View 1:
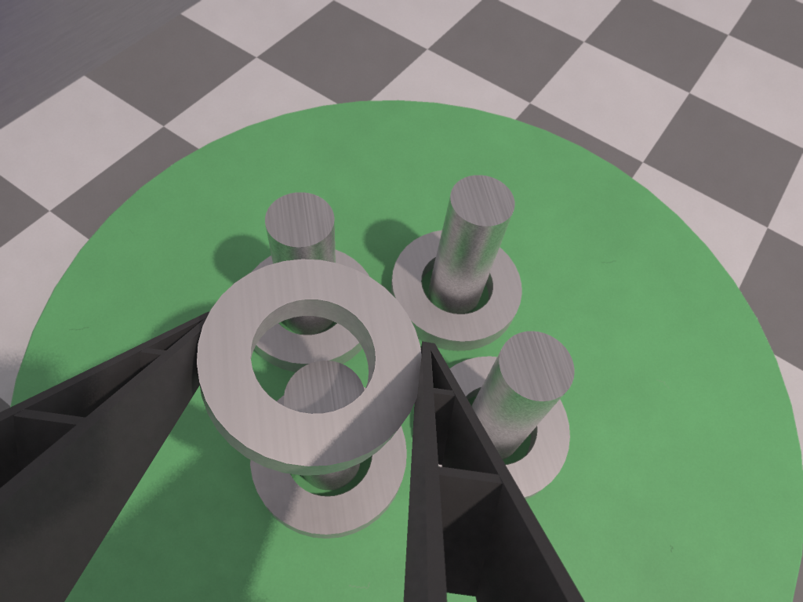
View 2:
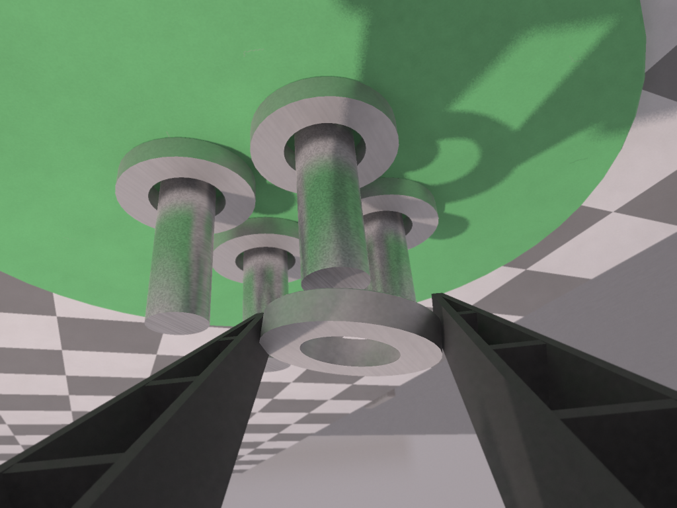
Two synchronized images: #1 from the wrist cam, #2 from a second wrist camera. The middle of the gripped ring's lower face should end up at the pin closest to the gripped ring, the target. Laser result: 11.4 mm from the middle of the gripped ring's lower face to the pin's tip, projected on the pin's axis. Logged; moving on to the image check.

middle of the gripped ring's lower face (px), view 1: [310, 368]
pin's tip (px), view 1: [324, 397]
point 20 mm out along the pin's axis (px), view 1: [321, 363]
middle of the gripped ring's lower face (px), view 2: [351, 323]
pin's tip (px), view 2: [336, 283]
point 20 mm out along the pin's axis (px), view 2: [341, 353]
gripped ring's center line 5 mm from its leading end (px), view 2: [350, 341]
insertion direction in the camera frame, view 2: [-0.08, -0.87, 0.48]
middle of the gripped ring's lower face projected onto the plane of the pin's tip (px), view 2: [348, 285]
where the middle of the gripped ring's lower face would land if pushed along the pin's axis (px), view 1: [313, 387]
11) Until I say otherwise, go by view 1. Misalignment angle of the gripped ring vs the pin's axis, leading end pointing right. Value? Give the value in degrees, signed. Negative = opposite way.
-9
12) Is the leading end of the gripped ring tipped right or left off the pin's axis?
left
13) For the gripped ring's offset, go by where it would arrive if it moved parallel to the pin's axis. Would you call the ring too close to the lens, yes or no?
No
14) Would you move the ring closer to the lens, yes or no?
Yes
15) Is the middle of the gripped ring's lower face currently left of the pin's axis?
yes
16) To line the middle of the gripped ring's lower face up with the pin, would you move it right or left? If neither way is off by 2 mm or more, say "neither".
right
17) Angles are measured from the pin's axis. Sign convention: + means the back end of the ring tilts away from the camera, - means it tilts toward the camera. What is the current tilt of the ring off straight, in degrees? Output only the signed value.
-2
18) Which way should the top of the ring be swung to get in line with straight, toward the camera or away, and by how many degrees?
Away from the camera, 2°
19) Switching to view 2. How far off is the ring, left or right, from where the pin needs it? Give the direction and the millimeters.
3.3 mm right
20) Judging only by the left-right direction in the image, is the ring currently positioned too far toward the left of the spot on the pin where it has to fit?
No
